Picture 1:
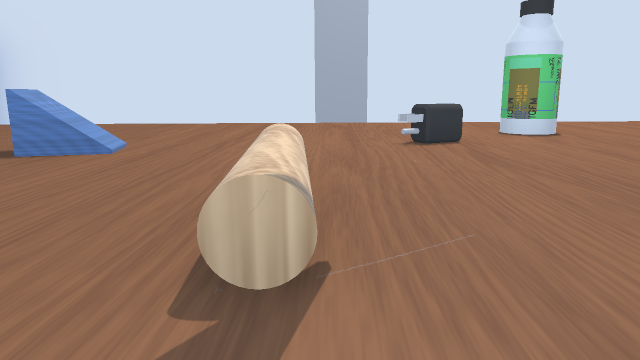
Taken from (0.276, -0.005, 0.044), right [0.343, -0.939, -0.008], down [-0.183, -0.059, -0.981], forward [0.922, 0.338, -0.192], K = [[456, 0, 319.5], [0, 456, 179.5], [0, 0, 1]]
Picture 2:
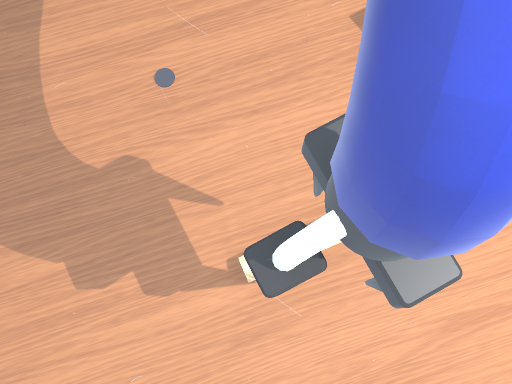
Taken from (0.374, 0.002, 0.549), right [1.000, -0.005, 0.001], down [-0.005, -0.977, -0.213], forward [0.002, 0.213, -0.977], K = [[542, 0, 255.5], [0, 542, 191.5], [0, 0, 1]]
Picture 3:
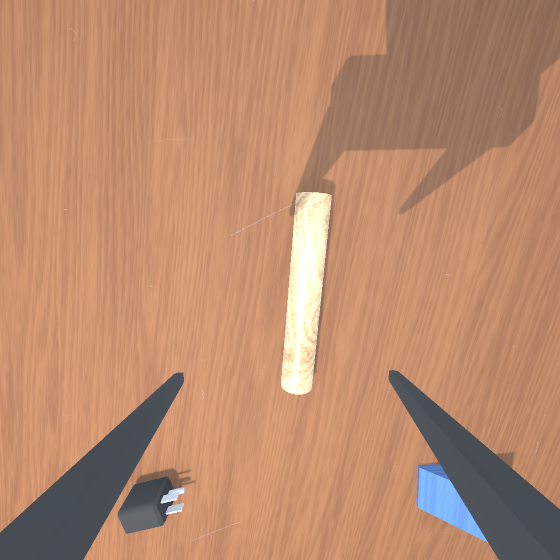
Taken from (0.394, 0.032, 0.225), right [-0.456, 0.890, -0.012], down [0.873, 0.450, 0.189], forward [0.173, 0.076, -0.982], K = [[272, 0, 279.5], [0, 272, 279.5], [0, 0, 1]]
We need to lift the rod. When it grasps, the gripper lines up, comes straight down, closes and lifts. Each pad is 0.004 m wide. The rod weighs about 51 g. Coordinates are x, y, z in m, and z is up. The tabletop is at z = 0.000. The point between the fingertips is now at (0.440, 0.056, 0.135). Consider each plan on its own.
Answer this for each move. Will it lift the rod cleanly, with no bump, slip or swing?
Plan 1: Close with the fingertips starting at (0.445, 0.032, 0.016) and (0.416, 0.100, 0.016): Yes
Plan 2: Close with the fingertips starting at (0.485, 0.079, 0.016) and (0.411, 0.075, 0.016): No
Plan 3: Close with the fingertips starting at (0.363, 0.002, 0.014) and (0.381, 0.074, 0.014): No
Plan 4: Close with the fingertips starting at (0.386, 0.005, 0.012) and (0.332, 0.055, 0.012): No
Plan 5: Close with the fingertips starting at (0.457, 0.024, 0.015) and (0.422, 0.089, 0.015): Yes
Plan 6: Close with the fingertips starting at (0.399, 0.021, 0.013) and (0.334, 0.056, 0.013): No
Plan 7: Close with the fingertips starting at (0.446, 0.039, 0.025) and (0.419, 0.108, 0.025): No
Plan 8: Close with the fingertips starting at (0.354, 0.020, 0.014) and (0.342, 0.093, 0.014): No
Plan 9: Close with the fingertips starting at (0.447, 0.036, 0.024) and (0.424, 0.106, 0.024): No
